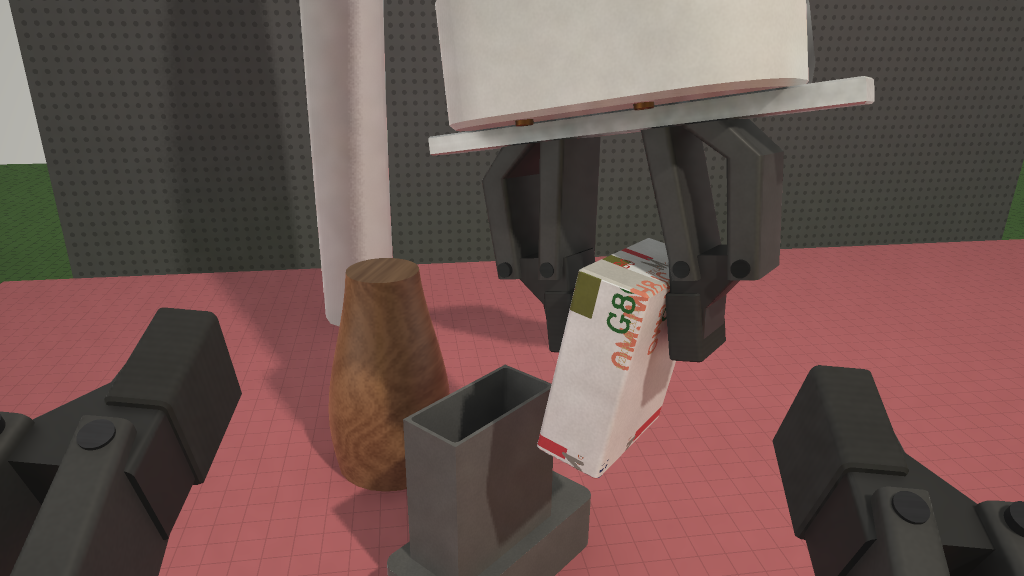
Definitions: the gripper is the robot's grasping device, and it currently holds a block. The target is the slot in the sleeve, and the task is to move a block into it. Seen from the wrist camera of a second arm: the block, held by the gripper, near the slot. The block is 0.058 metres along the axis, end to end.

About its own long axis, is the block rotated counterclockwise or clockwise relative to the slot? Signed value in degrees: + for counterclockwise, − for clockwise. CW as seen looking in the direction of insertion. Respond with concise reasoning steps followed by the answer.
Across its leading end, its midline runs from (575, 419) to (628, 445)
Matched to the slot, that would run from (577, 417) to (626, 447)
So it's rolled about 8° counterclockwise
=> 8

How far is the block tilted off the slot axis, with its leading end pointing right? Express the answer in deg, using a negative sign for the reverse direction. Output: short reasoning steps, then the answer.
Leading end at (601, 432)
50 mm back along its center line: (641, 286)
If it were straight, that would be at (611, 283)
The difference has a component of 30.6 px right
At about 3.51 px/mm, that's 30.6 / 3.51 = 8.7 mm
Its top leans asin(8.7 / 50) = 10° that way, so its leading end points left
=> -10

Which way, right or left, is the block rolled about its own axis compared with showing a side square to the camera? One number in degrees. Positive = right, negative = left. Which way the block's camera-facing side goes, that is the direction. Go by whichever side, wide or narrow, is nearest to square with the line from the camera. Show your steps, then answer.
Across its leading end, its midline runs from (575, 419) to (628, 445)
Square to the camera, that would run from (572, 423) to (630, 441)
So it's rolled about 18° left
=> -18

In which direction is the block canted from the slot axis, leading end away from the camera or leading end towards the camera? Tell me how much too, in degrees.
0°

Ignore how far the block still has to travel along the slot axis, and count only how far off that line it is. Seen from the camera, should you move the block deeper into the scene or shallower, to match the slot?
Deeper

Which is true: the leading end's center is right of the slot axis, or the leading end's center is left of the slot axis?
Right

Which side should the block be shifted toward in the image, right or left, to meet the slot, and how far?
Left, 39.0 mm
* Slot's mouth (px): (482, 401)
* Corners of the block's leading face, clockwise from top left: (538, 448), (605, 393), (656, 417), (595, 479)
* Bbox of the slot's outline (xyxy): [409, 366, 550, 443]
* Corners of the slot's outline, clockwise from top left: (409, 419), (505, 366), (550, 385), (455, 443)
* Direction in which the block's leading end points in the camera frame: [-0.18, 0.91, 0.38]
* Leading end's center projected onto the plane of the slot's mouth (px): (600, 441)
